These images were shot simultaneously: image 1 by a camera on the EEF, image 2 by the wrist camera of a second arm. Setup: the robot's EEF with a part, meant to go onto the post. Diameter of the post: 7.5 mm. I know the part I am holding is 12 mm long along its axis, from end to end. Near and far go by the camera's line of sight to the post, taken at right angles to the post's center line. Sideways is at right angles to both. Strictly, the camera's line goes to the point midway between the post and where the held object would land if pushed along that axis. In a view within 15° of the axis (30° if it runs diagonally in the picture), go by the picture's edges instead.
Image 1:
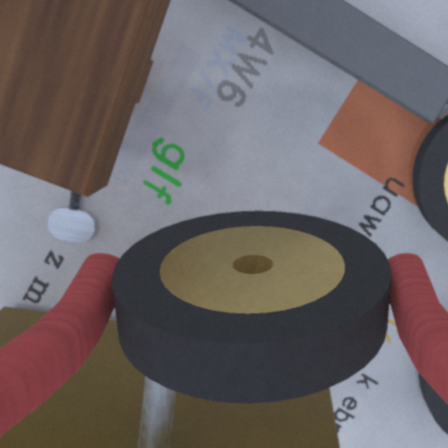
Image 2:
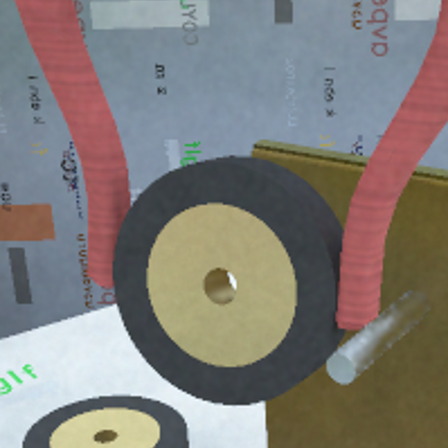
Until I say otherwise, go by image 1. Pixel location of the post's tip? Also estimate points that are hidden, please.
(170, 304)
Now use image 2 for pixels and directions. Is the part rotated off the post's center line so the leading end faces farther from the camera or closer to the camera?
farther
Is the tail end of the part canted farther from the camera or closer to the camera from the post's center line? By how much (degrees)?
14° closer
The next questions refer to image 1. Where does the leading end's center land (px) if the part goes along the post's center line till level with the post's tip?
(249, 352)
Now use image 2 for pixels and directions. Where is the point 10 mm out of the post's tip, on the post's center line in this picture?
(317, 388)
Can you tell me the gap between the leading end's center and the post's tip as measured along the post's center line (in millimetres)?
7.2
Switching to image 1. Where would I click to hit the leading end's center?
(254, 318)
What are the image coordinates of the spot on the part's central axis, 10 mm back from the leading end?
(253, 273)
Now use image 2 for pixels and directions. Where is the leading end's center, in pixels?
(244, 275)
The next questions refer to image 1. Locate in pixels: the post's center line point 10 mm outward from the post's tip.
(174, 262)
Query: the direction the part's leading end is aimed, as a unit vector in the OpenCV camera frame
[0.00, 0.91, 0.40]
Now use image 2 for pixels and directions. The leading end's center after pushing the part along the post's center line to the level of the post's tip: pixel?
(262, 263)
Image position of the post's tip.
(340, 368)
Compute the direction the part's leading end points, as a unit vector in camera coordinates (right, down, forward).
[0.38, -0.25, 0.89]
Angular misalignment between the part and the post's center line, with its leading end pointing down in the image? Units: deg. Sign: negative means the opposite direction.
3
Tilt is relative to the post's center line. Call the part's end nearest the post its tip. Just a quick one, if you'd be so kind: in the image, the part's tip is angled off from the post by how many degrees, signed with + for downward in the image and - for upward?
+3°
